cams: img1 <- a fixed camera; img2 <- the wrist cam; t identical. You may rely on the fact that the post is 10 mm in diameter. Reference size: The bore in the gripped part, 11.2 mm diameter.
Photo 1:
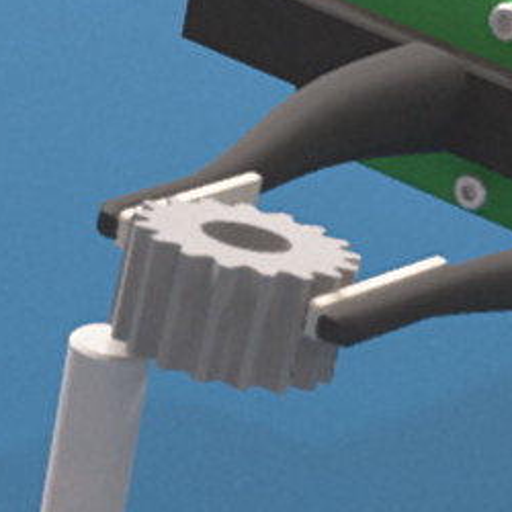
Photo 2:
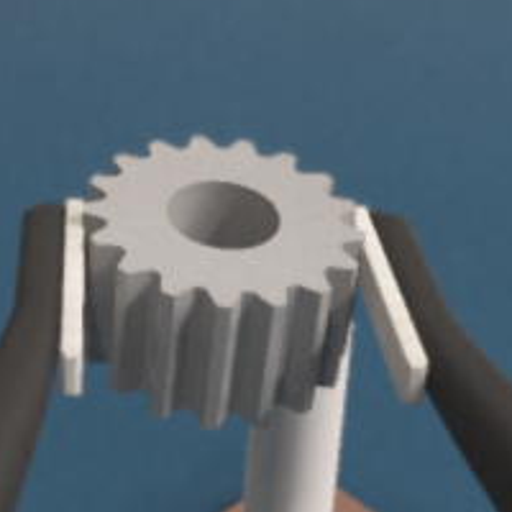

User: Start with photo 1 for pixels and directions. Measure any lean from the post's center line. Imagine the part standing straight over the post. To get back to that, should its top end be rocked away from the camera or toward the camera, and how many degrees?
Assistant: Toward the camera, 6 degrees.
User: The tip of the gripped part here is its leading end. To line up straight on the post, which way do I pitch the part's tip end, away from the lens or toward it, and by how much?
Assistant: Away from the lens, 6°
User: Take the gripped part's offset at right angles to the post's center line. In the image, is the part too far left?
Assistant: No
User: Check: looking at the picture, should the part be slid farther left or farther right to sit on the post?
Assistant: Farther left
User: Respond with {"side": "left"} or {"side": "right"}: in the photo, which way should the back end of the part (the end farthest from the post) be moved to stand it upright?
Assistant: {"side": "left"}
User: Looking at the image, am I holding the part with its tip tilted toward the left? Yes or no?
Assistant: Yes
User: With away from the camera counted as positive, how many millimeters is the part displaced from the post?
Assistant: -1.0 mm
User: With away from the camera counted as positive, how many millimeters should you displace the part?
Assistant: 1.0 mm
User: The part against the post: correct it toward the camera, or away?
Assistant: away
